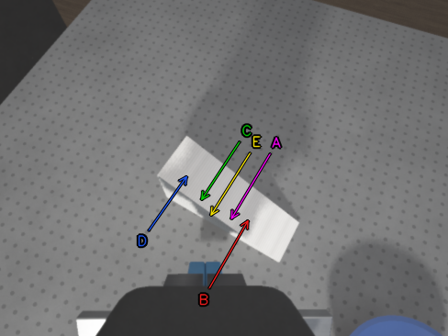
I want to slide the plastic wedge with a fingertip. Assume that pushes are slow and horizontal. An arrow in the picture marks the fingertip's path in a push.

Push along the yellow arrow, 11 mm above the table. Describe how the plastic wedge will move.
It slides, and turns clockwise by about 35° (seen from above).
